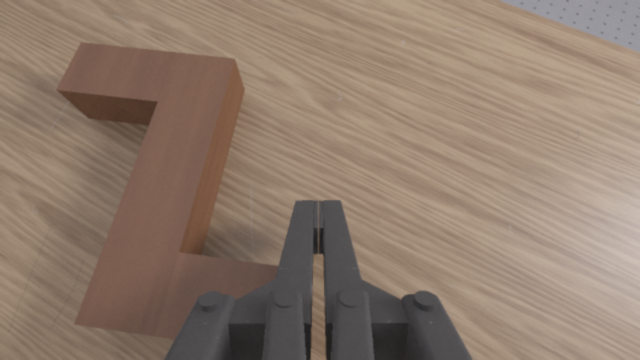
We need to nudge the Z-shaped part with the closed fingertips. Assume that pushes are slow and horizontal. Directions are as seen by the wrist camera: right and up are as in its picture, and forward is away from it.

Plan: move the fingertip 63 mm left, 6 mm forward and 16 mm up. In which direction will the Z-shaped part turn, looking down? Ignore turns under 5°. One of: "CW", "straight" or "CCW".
straight
